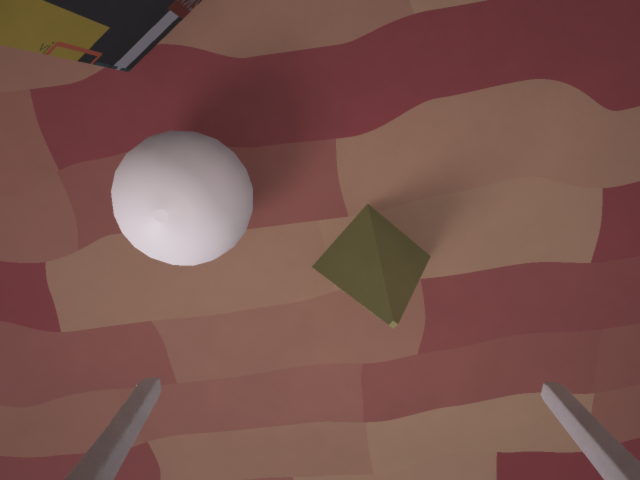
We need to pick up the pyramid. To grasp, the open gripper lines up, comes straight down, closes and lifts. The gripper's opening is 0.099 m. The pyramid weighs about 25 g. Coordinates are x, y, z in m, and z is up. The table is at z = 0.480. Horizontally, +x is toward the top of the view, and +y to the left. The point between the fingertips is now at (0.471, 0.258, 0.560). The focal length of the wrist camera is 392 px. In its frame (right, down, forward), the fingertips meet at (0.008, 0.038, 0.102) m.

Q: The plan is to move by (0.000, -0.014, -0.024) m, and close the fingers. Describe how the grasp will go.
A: The fingers miss it, and close on air.

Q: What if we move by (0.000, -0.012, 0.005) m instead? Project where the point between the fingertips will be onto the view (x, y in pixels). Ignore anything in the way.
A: (401, 399)

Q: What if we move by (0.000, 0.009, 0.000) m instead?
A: (319, 387)

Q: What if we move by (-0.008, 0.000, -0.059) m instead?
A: (339, 307)

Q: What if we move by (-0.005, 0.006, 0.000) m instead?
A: (329, 401)
